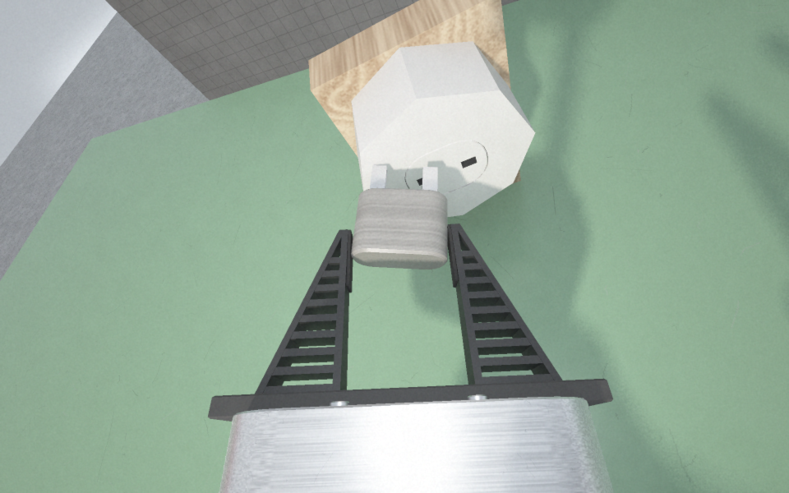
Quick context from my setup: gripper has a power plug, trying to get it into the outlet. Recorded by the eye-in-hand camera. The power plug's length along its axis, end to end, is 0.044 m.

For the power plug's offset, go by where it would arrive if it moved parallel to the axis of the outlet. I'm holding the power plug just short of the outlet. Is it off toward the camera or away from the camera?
It's off toward the camera.
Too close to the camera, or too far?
Too close.
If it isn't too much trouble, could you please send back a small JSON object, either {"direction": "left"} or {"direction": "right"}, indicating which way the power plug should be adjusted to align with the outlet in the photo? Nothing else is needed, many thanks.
{"direction": "right"}
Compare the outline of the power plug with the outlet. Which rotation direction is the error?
Clockwise
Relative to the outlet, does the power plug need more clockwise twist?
No.
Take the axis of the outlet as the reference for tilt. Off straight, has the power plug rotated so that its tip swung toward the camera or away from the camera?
Toward the camera
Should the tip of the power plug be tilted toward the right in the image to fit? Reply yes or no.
no
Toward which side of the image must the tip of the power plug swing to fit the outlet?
Left
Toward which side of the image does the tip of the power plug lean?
Right
